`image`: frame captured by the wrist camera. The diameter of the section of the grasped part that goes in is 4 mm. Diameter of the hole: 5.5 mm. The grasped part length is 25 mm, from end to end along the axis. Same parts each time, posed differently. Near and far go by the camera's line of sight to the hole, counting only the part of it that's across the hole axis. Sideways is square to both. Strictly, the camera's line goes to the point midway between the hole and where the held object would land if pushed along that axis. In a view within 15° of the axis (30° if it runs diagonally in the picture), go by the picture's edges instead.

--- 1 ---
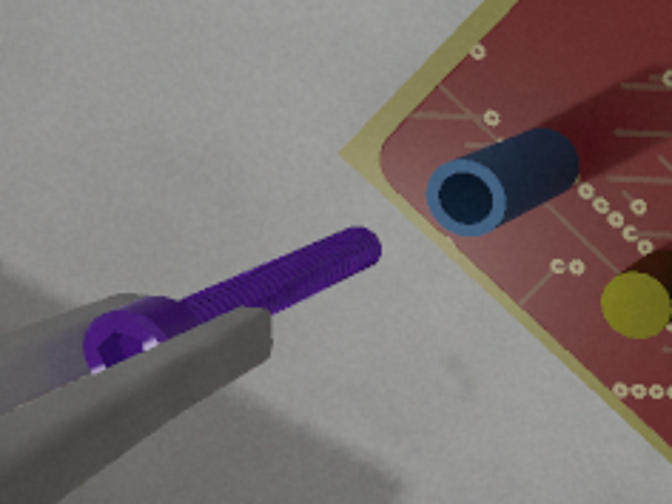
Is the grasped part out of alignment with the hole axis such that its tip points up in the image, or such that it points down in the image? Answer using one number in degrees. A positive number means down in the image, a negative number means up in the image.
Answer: 0
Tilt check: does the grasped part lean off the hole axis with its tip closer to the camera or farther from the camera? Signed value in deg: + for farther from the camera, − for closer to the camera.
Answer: 0
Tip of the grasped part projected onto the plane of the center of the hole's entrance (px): (465, 198)

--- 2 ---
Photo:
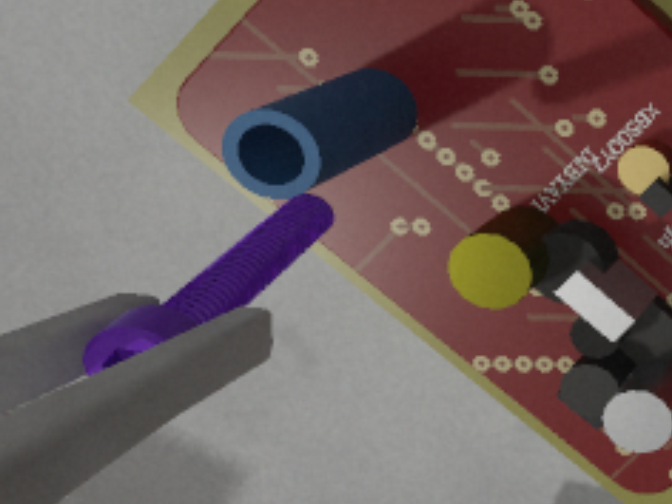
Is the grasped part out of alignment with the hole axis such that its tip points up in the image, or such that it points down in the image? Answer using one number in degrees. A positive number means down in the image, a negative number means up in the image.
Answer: -7
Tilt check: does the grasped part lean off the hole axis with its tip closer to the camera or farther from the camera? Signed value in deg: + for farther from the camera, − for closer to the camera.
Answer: 2
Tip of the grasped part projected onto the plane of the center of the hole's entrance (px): (313, 211)

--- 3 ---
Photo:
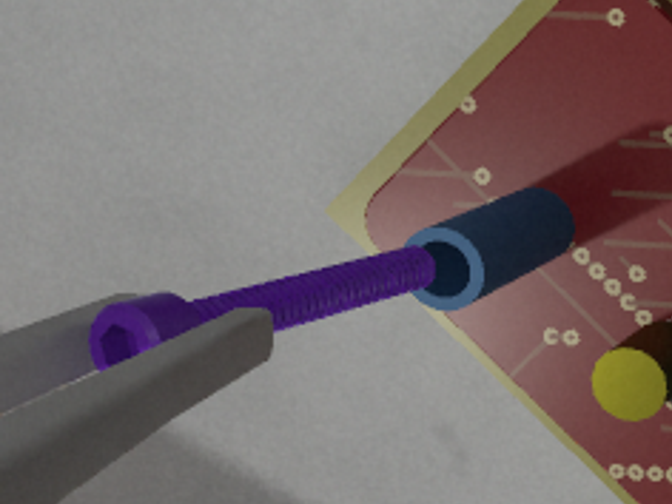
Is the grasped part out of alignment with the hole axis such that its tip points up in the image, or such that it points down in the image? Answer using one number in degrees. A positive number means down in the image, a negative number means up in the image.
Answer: 7
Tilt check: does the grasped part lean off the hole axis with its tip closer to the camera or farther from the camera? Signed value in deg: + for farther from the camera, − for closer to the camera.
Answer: -7
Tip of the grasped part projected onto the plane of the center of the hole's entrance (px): (455, 249)

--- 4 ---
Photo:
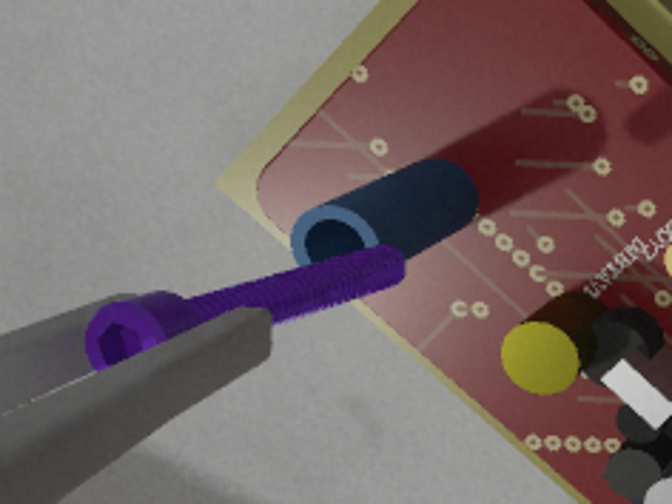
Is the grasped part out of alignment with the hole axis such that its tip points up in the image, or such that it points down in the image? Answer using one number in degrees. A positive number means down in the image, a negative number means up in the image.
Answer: 9
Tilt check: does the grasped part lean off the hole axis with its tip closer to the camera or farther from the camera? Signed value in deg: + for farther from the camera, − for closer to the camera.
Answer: -1
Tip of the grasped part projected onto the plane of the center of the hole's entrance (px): (401, 257)

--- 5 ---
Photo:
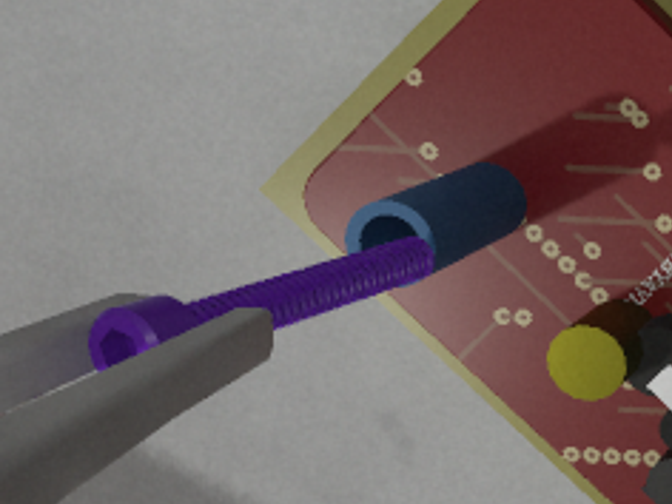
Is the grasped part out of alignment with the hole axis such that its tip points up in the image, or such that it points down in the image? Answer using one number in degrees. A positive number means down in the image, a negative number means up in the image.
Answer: 6
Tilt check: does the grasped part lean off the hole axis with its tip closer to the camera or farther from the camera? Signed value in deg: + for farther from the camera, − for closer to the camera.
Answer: -11
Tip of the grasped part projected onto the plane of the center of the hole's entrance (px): (431, 250)

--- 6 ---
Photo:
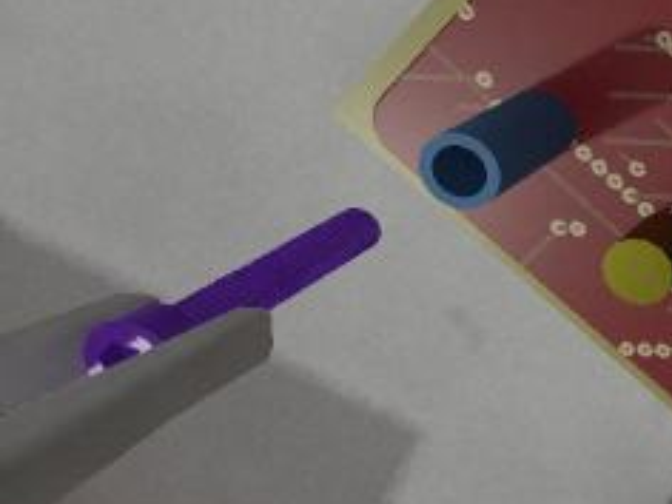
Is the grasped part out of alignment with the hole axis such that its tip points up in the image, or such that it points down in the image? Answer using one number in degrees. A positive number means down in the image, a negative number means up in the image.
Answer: 0
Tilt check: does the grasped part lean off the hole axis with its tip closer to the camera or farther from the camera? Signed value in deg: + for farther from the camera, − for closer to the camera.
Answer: 0
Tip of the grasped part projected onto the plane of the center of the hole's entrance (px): (456, 171)

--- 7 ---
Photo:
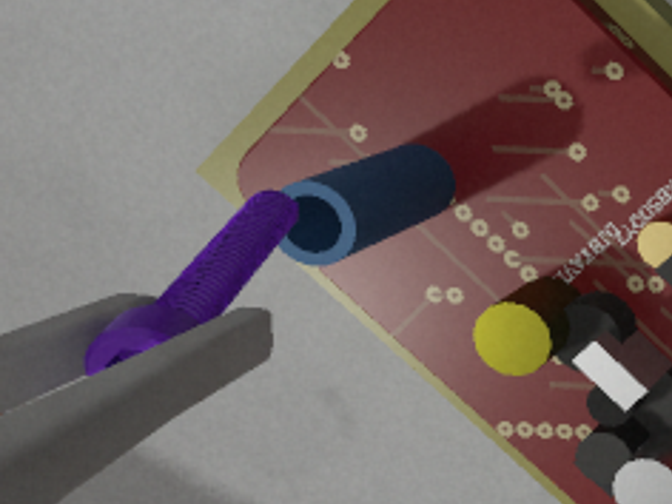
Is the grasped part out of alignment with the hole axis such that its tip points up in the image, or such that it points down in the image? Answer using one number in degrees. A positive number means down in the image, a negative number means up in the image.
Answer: -16
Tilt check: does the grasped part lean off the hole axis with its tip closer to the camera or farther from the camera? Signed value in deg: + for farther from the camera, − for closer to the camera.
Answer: 11
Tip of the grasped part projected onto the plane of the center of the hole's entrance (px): (316, 193)

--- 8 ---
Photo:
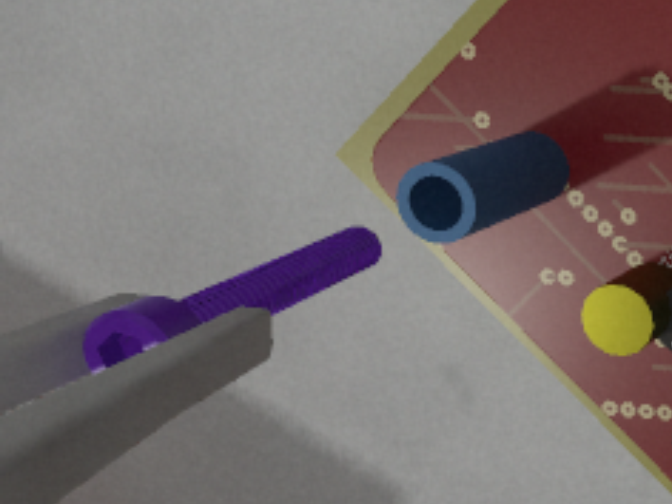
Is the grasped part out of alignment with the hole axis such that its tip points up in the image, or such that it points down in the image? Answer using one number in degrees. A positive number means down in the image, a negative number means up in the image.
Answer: -2
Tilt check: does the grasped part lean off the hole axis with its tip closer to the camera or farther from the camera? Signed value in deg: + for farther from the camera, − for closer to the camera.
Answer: 4
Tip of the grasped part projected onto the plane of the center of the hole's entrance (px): (442, 215)
